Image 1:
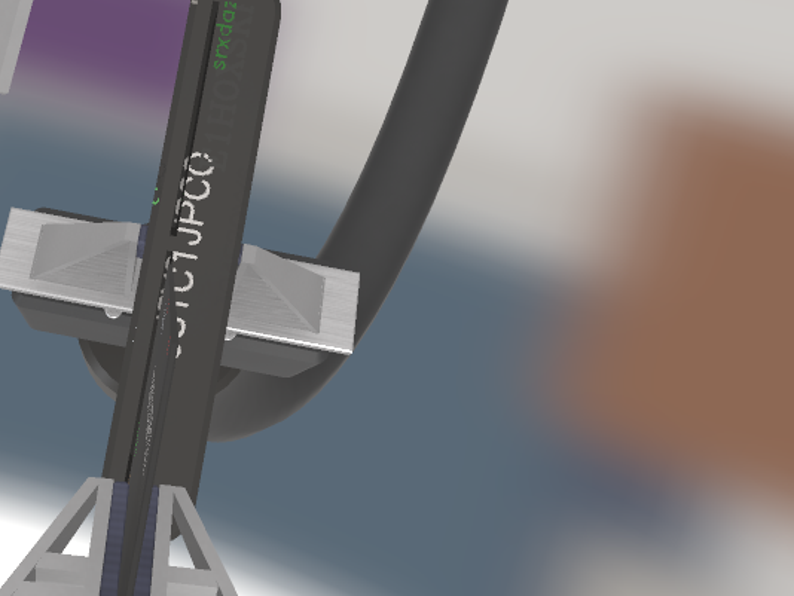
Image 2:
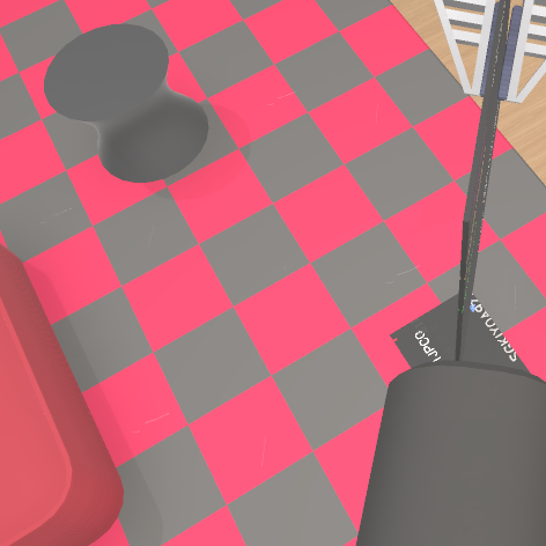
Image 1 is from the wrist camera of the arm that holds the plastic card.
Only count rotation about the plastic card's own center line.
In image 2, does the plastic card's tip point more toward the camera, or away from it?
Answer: toward
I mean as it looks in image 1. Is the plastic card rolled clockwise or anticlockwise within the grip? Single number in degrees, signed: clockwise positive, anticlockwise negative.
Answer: 4
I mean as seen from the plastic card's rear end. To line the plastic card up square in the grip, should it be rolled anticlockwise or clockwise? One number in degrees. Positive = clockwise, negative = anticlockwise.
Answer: -4
